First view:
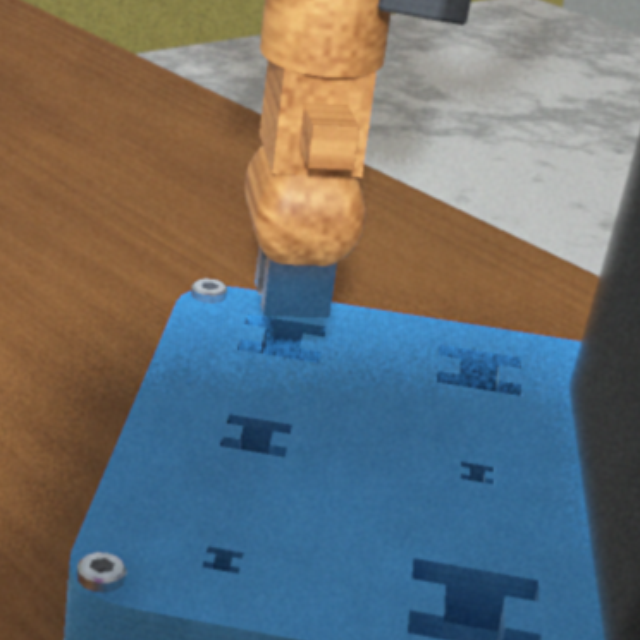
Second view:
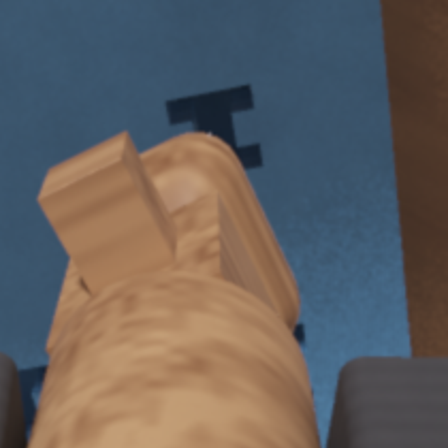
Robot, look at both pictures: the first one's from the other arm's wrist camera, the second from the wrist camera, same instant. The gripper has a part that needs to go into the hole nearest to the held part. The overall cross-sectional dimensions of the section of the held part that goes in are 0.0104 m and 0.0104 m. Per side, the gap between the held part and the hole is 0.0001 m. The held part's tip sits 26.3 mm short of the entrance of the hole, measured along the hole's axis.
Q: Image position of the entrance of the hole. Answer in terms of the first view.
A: (256, 435)

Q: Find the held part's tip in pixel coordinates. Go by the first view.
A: (291, 301)

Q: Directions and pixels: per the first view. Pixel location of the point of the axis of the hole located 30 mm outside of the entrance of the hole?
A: (276, 271)

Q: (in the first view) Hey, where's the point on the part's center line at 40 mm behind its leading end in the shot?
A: (320, 63)

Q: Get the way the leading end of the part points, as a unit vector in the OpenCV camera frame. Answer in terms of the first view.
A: [-0.08, 0.91, 0.40]

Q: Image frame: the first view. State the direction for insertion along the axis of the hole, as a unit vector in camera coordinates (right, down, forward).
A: [-0.08, 0.93, 0.36]

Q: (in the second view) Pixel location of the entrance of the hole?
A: (214, 134)

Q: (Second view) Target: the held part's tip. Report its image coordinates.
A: (185, 198)

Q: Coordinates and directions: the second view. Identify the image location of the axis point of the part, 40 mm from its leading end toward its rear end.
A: (178, 386)

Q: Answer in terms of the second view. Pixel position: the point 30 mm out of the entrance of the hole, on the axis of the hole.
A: (220, 228)

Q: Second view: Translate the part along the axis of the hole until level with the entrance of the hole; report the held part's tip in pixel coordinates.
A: (186, 120)

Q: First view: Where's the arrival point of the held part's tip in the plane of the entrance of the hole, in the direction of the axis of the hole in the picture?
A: (273, 446)

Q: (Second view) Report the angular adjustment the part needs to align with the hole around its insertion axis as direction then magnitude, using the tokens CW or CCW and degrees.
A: CW 15

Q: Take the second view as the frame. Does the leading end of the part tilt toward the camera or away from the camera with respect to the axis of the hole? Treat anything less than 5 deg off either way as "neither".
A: neither

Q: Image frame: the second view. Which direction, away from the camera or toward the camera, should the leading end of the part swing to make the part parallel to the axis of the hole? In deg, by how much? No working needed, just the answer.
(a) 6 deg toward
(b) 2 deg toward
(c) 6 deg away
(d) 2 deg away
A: b

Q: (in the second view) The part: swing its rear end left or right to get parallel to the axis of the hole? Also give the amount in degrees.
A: 0 deg

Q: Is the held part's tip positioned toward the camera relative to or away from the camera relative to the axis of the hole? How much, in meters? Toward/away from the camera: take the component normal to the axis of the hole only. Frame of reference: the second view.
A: Toward, 0.002 m

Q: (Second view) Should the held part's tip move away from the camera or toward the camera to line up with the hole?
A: Away

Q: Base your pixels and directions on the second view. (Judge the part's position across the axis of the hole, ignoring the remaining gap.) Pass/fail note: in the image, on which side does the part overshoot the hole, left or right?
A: Left

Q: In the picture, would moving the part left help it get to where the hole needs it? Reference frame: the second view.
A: No
